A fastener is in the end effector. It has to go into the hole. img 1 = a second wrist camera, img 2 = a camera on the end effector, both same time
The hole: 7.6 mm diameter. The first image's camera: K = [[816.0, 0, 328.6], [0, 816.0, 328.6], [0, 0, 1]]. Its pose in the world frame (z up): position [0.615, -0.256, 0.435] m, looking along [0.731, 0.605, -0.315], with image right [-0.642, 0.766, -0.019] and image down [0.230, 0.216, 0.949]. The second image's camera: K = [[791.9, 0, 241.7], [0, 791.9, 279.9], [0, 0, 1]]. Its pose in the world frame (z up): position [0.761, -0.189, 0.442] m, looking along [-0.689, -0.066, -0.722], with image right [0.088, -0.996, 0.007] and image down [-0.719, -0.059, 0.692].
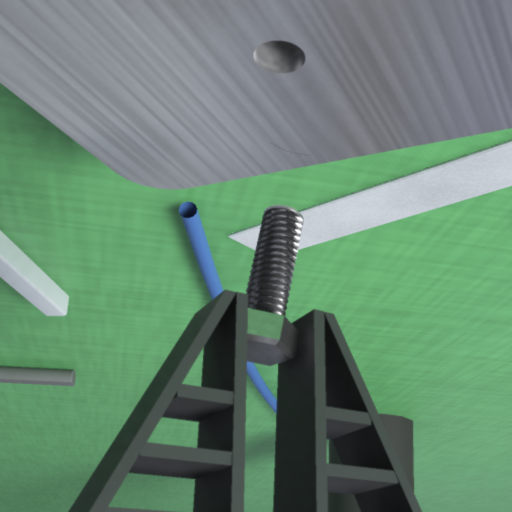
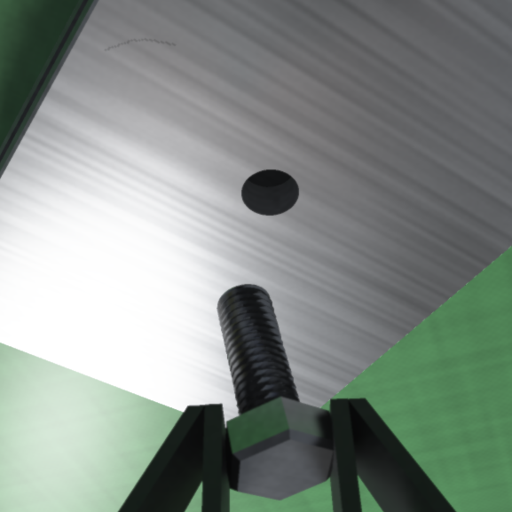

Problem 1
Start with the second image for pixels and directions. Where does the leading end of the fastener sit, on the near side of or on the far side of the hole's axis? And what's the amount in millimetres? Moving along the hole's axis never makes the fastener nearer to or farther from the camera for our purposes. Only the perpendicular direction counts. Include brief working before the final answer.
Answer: The second image: leading end at (243, 302), hole at (270, 193)
The first image: leading end at (283, 215), hole at (279, 57)
Let g be the gap along the axis, d the offset away from the second image's camera, and s the offset to the right in the second image
s ≈ -3.6 mm
In the second image it looks 11.5 mm out along the axis: 0.61 g + 0.79 d + 0.02 s = 11.5
In the first image it looks 21.3 mm out along the axis: 0.8 g - 0.53 d - 0.28 s = 21.3
Solving: g = 23.2 mm, d = -3.3 mm
Answer: 3.3 mm to the near side
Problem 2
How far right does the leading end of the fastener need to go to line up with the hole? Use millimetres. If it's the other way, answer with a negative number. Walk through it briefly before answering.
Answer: Leading end at (243, 302), hole at (270, 193)
Gap along the axis ≈ 23.2 mm
Pushed straight in, it lands at (242, 173)
Its miss has a component of 27.5 px left
Scale that way ≈ 7.72 px/mm
Offset = 27.5 / 7.72 = 3.6 mm
Answer: +3.6
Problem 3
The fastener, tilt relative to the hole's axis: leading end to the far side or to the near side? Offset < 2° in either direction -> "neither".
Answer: neither
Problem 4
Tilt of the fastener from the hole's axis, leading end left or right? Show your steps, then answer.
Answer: Leading end at (243, 302)
20 mm back along its center line: (281, 459)
If it were straight, that would be at (245, 463)
The difference has a component of 36.5 px right
At about 11.26 px/mm, that's 36.5 / 11.26 = 3.2 mm
Its back end leans asin(3.2 / 20) = 9° that way, so its leading end points left
Answer: Left
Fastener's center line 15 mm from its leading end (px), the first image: (264, 309)
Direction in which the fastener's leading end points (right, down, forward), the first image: [0.16, -0.91, 0.39]
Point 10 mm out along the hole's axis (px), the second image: (272, 243)
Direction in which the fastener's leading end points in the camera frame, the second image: [-0.17, -0.68, 0.72]
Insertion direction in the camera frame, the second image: [-0.01, -0.69, 0.72]
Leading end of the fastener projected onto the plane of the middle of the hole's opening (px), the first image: (289, 76)
